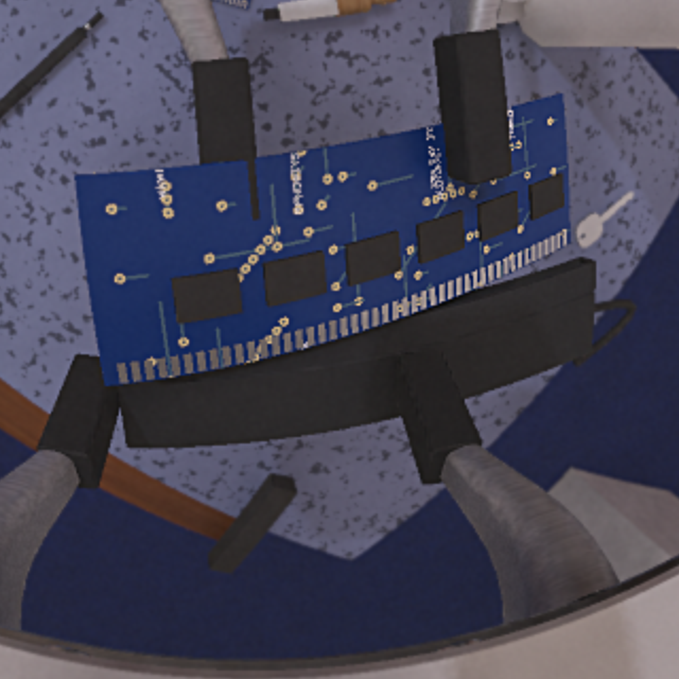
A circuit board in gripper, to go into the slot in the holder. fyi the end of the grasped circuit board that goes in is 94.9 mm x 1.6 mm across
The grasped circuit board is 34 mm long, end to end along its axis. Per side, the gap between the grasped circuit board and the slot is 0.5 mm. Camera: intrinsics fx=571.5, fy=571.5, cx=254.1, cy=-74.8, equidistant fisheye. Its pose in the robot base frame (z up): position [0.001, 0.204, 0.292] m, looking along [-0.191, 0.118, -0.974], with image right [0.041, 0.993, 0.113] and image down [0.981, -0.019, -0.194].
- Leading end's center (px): [386, 321]
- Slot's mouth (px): [382, 316]
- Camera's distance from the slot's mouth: 11.7 cm
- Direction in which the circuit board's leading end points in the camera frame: [0.09, 0.97, -0.24]
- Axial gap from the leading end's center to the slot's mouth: 3.1 mm
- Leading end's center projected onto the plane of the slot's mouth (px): [386, 336]
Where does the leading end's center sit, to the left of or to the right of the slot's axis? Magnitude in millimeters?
0.6 mm right
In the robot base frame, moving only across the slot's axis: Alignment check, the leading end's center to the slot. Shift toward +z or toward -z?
-z
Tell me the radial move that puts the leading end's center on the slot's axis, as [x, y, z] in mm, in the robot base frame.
[0.8, 2.4, -9.2]
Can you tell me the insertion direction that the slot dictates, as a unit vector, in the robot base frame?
[1.00, 0.00, 0.09]
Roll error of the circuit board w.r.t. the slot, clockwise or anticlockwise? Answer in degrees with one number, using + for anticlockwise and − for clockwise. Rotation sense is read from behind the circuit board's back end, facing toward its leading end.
12
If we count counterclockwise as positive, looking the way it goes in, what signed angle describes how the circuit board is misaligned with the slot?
12°
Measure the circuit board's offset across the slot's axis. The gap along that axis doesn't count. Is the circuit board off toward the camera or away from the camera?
toward the camera
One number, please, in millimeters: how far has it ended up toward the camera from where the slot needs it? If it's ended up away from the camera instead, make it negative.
+9.6 mm
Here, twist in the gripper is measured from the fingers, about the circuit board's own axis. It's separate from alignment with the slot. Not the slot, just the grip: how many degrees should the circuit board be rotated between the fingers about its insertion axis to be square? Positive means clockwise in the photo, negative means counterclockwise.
14°
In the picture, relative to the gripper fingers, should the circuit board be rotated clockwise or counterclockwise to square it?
It should be rotated clockwise.
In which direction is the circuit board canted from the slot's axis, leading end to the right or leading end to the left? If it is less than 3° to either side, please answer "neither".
neither
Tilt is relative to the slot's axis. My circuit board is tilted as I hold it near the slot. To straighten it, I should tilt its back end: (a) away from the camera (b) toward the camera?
a
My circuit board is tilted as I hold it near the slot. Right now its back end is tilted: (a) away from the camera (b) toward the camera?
b
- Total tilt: 3°
